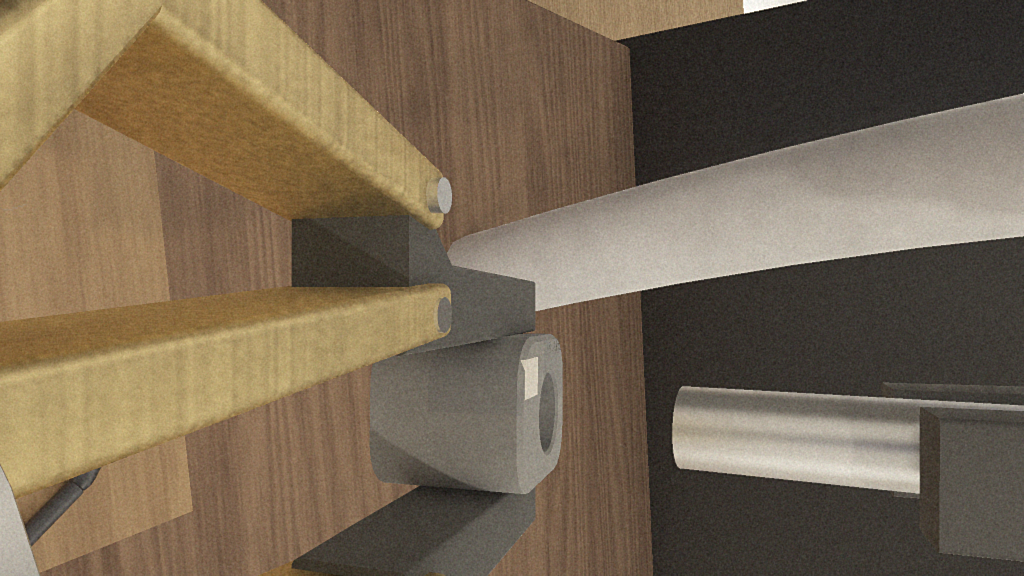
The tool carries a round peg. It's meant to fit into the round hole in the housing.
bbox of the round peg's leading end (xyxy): [672, 386, 691, 468]
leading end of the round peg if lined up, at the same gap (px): (683,418)
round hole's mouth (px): (549,412)

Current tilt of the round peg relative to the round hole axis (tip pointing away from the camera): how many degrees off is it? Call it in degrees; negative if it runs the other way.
+10.1

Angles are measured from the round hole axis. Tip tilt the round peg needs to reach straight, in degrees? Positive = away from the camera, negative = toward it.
-10.1°

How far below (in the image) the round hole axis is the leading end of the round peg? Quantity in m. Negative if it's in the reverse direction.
+0.0014
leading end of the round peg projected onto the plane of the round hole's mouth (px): (543,419)
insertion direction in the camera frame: [-0.96, 0.00, 0.28]

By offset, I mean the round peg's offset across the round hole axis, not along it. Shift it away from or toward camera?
Away

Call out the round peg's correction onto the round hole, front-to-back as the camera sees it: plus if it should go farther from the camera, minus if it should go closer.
+4.2 mm
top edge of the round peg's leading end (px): (683,386)
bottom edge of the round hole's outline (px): (547,452)
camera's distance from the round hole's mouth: 13.7 cm

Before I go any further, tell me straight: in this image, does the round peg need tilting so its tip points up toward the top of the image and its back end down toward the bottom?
No

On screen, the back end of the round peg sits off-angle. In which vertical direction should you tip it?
Up
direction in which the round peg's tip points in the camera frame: [-0.90, 0.00, 0.44]
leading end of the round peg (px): (682,426)
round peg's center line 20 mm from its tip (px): (809,437)
